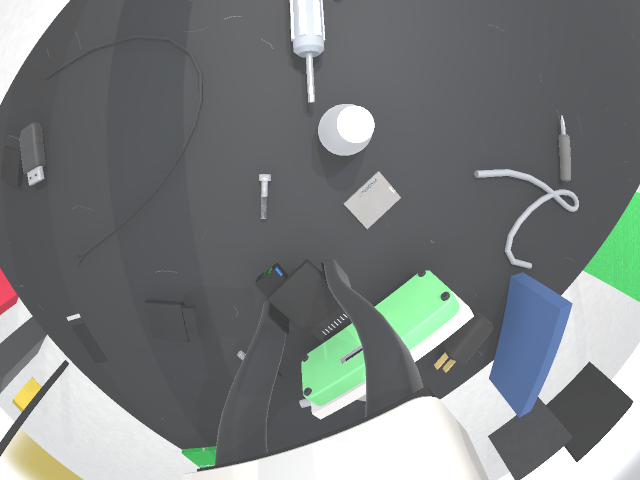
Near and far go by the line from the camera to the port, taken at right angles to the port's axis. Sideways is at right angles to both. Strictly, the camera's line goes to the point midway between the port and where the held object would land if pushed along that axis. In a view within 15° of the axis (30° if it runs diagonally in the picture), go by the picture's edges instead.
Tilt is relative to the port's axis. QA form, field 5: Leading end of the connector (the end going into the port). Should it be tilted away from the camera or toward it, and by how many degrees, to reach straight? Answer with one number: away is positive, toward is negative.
8°
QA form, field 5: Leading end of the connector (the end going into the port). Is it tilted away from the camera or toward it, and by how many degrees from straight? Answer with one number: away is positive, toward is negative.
-8°
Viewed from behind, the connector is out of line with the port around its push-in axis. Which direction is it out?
Clockwise
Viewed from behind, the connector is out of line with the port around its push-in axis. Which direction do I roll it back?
Counterclockwise
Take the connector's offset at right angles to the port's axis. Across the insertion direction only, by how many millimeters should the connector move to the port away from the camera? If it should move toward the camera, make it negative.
-4.5 mm
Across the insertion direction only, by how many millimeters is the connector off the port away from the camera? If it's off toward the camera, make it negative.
+4.5 mm
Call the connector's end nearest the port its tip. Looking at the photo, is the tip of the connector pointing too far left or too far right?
It's pointing too far right.
